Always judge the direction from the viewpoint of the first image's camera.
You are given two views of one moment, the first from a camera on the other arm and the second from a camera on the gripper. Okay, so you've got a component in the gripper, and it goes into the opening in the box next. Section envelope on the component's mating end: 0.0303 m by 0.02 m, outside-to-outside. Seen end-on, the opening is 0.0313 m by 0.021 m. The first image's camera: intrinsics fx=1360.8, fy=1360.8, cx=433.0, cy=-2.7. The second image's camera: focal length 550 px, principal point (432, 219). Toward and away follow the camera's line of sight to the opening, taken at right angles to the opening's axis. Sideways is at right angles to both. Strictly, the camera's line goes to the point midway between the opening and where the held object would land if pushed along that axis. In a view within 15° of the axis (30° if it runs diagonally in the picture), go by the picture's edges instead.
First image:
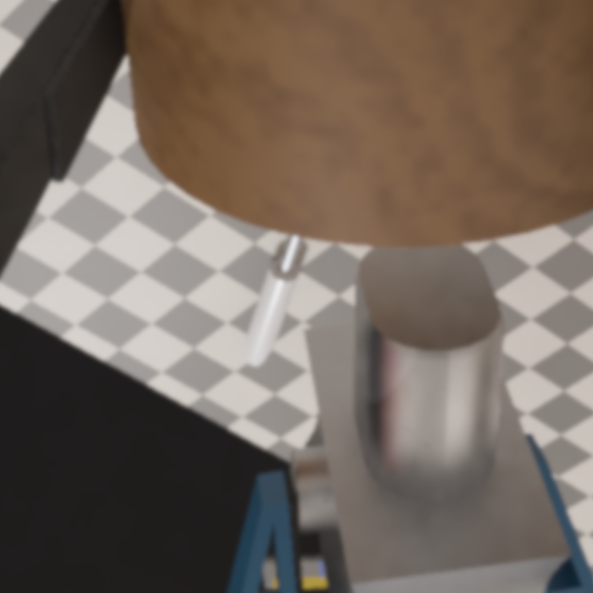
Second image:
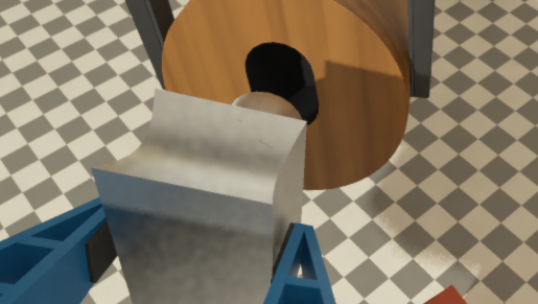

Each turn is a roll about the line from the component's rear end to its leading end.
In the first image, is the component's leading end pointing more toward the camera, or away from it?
toward
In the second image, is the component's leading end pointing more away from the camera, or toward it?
away
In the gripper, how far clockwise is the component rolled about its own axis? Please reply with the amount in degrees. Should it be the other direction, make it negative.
0
